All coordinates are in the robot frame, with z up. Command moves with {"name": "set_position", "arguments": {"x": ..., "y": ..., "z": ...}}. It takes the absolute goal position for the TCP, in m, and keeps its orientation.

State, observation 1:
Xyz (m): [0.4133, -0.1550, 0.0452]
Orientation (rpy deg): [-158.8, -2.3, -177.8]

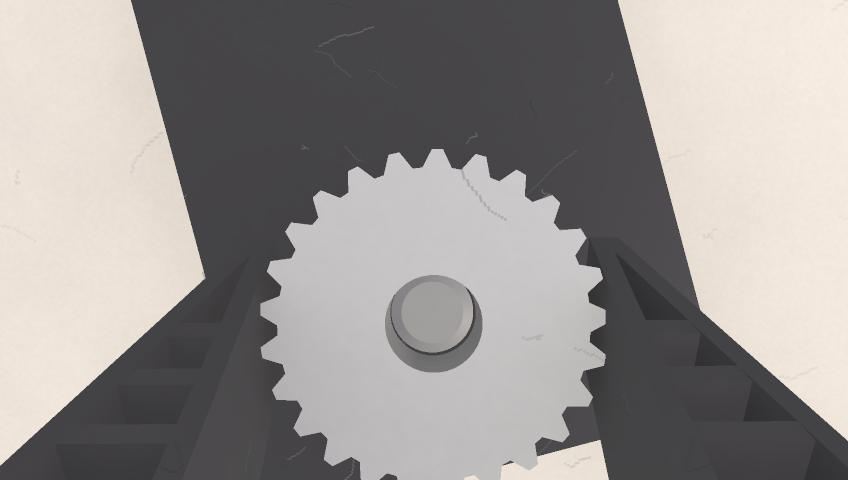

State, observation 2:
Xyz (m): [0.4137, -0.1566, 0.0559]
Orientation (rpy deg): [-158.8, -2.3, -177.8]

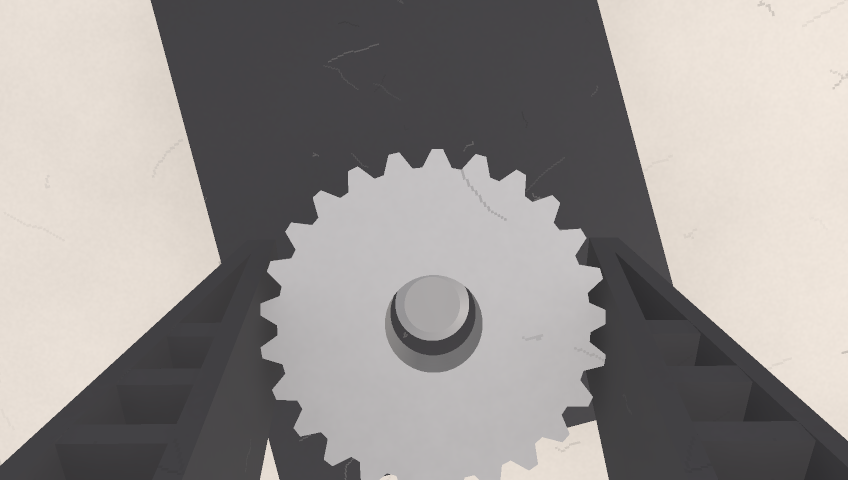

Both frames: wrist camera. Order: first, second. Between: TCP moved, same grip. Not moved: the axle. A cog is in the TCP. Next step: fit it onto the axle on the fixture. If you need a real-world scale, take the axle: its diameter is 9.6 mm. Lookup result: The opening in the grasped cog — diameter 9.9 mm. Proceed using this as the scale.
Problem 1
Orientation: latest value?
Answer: [-158.8, -2.3, -177.8]
